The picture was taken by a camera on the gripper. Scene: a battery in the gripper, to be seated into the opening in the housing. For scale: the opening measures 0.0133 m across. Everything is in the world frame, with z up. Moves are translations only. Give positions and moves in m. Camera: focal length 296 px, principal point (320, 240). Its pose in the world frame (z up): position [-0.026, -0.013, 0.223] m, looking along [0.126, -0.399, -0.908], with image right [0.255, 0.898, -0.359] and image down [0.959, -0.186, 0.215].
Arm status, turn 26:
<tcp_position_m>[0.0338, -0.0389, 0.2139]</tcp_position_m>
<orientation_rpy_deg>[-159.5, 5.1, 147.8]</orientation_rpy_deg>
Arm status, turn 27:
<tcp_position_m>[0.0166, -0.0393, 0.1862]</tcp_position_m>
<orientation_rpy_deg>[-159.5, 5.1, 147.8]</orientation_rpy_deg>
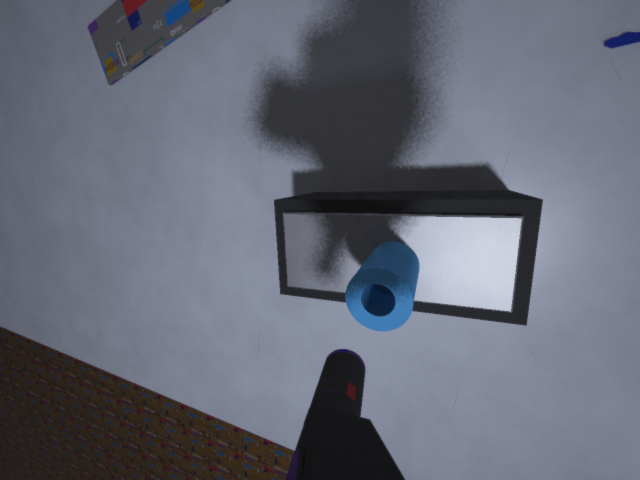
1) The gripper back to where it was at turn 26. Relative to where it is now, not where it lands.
[0.0172, 0.0004, 0.0277]

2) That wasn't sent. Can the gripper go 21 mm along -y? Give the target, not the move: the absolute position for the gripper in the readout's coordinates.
[0.0166, -0.0603, 0.1862]

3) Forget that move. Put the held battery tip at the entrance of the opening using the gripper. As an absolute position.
[0.0165, -0.0385, 0.1439]
